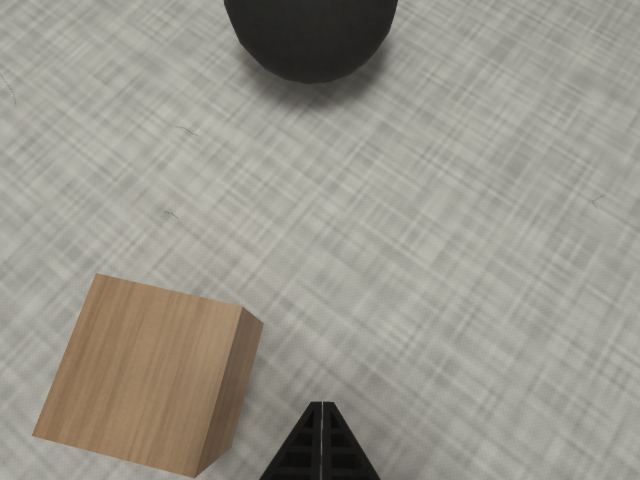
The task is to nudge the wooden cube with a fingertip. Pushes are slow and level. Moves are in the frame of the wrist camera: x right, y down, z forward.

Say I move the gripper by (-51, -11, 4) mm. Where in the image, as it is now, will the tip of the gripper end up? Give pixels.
(149, 367)

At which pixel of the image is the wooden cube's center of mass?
(170, 368)

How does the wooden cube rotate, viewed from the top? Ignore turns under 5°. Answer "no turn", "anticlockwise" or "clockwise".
no turn
